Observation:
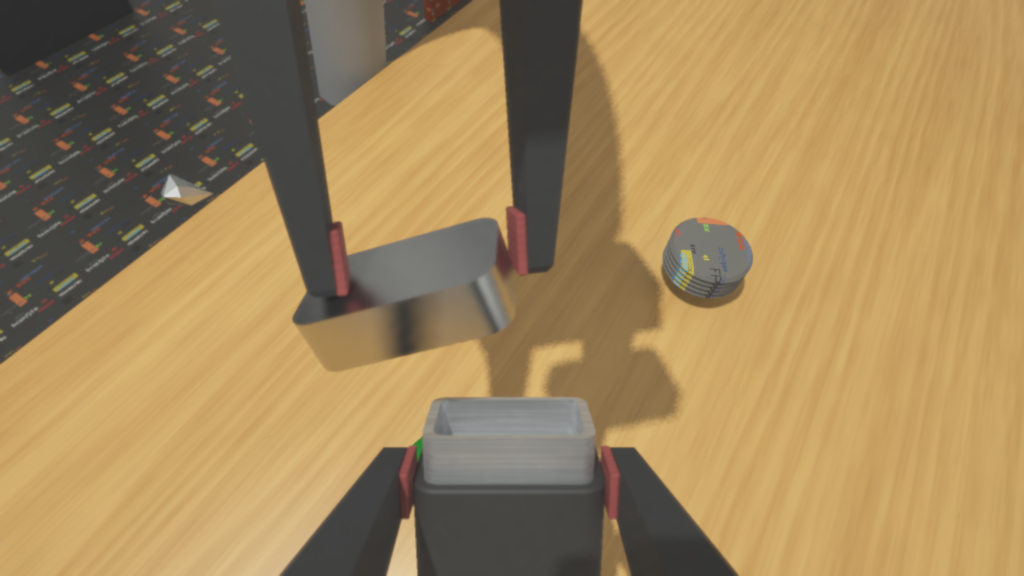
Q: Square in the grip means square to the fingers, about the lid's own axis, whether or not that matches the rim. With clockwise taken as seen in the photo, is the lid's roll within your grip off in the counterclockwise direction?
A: No
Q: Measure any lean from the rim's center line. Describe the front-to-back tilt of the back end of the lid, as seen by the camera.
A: Leaning toward the camera
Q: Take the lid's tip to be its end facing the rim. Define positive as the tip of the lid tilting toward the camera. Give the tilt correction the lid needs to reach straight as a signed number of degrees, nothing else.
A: 19
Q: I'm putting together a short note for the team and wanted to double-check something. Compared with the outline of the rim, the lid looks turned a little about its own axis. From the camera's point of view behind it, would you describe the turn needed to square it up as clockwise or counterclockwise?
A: Counterclockwise
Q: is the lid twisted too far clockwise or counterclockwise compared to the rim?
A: clockwise
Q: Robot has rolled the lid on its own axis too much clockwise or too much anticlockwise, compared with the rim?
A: clockwise
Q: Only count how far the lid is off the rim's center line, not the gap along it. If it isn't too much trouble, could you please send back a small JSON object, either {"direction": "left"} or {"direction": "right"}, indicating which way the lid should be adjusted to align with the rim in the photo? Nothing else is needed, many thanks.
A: {"direction": "right"}
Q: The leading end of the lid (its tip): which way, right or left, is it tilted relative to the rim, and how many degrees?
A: Right, 19°
